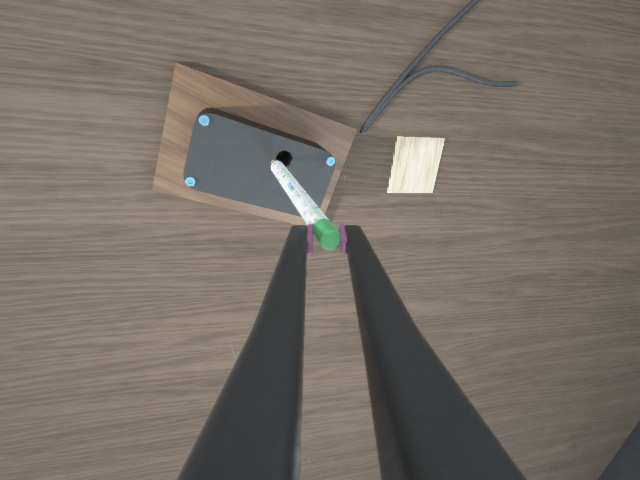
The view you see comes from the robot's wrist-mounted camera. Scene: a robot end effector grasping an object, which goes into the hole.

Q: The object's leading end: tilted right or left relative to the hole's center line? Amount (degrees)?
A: left, 2°
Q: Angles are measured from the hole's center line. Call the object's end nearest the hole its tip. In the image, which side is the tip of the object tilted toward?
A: Left
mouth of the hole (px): (284, 159)
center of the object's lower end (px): (272, 160)
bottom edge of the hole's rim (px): (284, 166)
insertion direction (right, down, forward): [-0.24, -0.43, 0.87]
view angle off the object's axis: 16°
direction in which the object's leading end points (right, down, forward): [-0.27, -0.42, 0.86]
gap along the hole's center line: 1.7 mm
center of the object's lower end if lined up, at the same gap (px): (284, 159)
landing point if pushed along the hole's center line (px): (272, 159)
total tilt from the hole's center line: 2°
